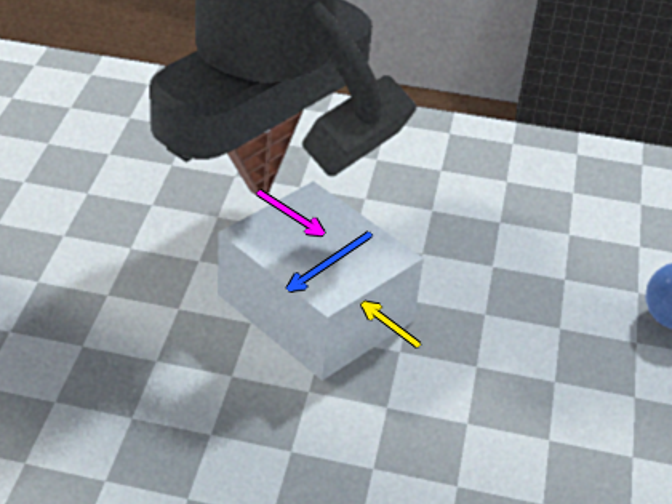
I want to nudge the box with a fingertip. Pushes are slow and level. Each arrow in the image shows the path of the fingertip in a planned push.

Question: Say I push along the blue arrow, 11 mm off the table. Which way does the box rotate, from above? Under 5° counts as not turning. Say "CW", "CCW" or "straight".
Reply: CCW
